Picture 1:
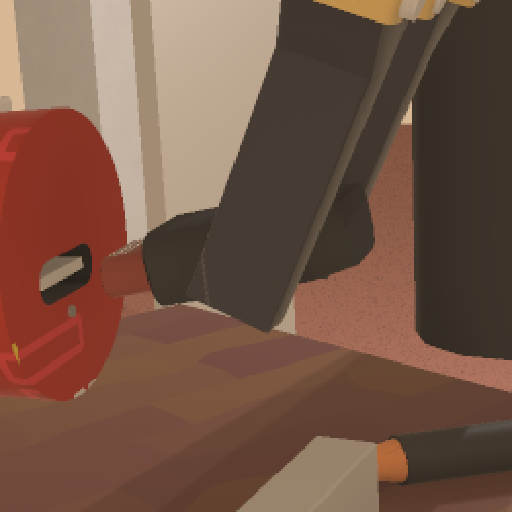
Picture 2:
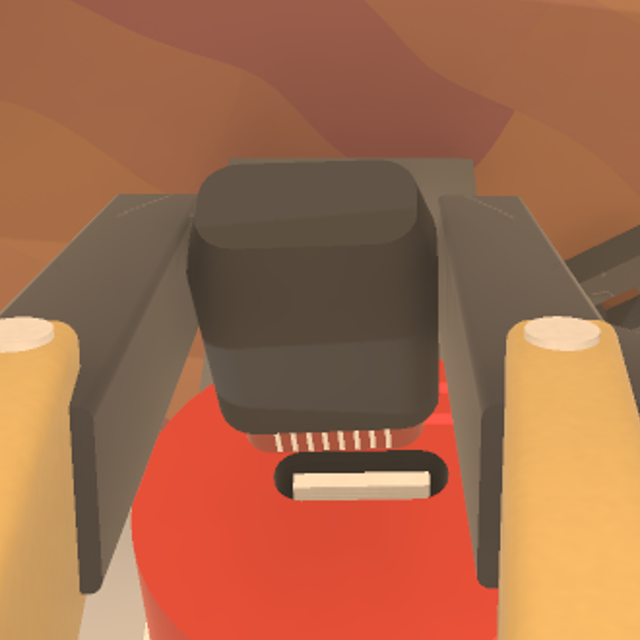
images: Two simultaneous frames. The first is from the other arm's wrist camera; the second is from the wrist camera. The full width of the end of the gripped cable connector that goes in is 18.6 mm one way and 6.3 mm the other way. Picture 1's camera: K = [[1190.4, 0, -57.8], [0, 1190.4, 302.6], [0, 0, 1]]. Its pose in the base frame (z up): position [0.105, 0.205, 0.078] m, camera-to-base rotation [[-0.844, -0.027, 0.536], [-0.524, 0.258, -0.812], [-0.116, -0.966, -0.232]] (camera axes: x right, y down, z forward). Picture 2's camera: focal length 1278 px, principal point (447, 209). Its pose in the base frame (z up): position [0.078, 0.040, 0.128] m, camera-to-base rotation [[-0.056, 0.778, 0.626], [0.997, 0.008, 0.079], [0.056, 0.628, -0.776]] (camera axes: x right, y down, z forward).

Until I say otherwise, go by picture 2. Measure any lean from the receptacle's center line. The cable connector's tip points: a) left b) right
b
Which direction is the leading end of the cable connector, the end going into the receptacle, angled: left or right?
right
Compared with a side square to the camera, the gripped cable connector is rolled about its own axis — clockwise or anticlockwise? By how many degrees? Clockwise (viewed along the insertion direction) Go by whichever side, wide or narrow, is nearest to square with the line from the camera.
7° clockwise
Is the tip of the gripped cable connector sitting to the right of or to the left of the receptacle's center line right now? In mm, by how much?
3 mm left
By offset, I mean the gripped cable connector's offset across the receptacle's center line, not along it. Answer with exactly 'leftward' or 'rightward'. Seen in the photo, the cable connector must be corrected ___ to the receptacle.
rightward
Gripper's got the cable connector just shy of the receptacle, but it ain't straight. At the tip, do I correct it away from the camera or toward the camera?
Toward
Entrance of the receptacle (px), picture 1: (67, 273)
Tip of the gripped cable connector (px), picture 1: (123, 268)
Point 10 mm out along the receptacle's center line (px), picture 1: (126, 273)
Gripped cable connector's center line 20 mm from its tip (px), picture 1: (249, 244)
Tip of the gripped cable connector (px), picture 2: (335, 425)
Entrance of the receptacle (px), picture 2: (361, 474)
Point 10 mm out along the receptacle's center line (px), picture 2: (361, 412)
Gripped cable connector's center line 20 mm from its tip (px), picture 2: (321, 312)
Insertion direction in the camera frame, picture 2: [-0.04, 0.78, 0.63]
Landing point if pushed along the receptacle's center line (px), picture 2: (336, 476)
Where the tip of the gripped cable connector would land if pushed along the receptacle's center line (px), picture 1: (74, 268)
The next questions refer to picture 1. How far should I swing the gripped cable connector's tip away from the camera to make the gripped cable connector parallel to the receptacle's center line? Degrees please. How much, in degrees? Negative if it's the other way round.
1
